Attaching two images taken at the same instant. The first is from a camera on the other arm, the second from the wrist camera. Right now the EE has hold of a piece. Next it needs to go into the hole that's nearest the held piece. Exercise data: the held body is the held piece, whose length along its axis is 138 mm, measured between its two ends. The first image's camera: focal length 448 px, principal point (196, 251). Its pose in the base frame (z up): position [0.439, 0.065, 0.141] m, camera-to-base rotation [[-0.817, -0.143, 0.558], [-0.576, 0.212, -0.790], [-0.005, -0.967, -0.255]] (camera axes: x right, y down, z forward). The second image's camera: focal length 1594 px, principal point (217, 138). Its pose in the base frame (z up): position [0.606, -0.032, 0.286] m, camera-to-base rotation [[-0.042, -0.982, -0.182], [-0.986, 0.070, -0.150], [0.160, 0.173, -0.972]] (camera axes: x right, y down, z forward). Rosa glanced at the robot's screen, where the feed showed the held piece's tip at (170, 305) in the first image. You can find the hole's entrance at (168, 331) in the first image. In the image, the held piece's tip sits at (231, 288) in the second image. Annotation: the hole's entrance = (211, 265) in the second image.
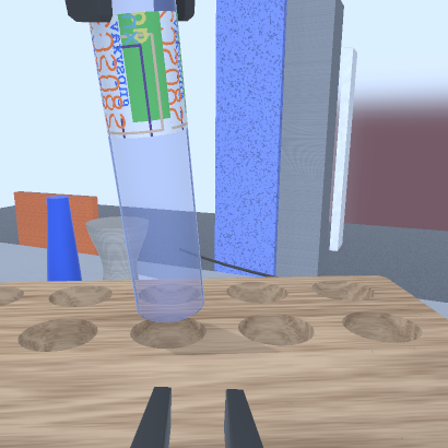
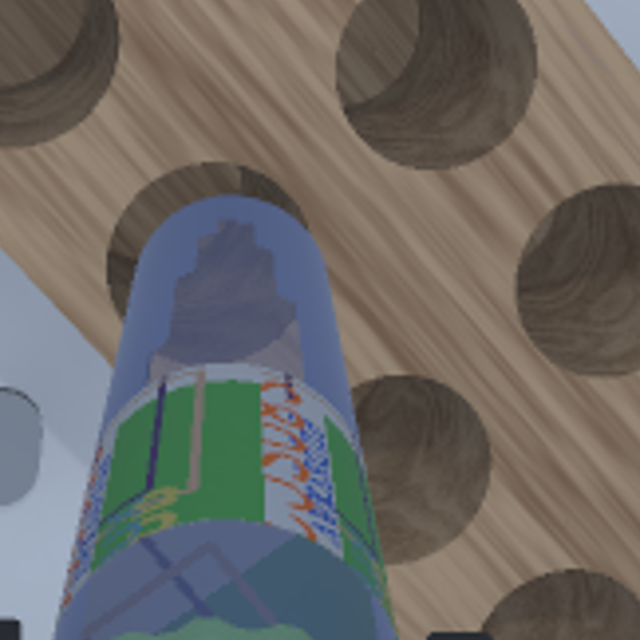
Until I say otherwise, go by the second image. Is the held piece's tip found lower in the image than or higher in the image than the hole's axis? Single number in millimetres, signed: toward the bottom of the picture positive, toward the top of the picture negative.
0.6
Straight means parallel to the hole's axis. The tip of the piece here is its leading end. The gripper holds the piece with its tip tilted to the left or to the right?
The tip is tilted to the right.
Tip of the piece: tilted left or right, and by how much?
Right by 10°
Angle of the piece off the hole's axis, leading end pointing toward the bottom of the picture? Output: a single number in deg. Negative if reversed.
-1
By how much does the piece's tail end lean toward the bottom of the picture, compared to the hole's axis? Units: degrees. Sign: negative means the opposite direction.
1
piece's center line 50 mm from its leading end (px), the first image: (155, 184)
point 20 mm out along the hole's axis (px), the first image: (167, 284)
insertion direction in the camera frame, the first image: [0.01, 0.97, 0.26]
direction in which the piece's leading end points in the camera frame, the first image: [0.09, 0.91, 0.40]
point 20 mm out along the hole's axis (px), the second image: (234, 302)
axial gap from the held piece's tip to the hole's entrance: 10.7 mm
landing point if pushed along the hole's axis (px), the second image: (218, 268)
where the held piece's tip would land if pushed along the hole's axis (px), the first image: (171, 330)
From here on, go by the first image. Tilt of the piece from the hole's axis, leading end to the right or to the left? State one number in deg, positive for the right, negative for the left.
5
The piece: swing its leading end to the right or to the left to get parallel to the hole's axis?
left
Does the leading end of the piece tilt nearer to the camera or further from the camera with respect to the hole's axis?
further
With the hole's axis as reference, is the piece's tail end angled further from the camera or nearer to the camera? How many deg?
nearer, 8 degrees
